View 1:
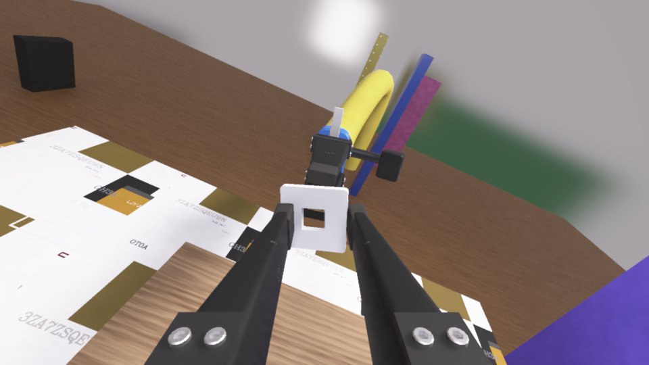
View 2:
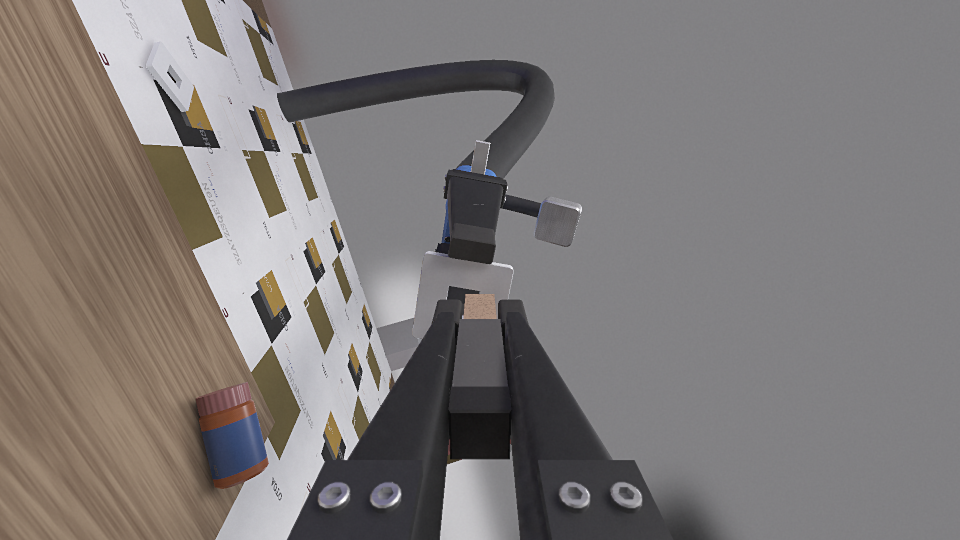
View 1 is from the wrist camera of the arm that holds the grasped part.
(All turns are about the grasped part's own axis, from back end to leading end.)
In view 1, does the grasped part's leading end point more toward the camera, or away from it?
away
